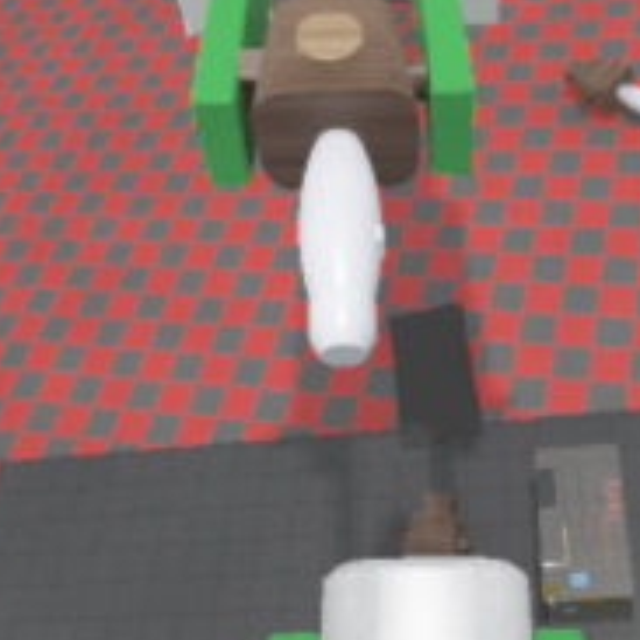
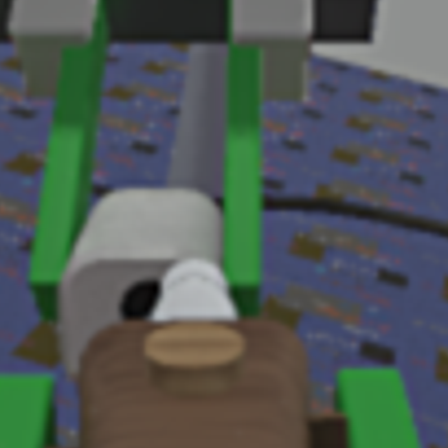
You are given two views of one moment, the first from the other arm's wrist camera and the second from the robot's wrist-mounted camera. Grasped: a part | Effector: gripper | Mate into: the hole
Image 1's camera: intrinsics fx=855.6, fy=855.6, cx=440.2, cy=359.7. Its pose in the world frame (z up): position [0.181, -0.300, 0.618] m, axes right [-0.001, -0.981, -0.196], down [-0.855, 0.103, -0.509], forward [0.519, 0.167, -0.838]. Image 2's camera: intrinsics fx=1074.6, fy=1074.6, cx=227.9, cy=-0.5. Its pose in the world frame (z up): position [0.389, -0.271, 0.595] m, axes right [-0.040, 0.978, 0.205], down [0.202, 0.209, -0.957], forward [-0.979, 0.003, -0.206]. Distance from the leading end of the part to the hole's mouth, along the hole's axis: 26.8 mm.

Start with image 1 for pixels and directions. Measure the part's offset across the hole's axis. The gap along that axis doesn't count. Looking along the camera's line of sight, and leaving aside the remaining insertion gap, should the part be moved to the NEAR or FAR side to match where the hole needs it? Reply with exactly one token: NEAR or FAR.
FAR

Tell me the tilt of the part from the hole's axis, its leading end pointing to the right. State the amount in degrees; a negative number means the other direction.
3

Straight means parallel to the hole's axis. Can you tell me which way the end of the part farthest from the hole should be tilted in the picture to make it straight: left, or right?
Right

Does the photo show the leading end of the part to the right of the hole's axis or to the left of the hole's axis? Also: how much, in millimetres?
left, 10.0 mm

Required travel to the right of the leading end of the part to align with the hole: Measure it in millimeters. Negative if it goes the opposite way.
10.0
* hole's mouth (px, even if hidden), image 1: [411, 574]
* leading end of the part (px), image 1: [343, 355]
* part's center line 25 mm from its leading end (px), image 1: [340, 209]
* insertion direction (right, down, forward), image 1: [0.02, 0.89, -0.45]
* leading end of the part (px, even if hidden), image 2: [194, 283]
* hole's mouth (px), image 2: [150, 309]
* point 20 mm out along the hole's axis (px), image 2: [138, 362]
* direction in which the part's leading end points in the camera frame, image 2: [-0.03, -0.13, 0.99]
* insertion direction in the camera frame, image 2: [0.02, -0.13, 0.99]
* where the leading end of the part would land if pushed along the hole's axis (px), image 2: [203, 222]
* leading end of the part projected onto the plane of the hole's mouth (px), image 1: [336, 546]
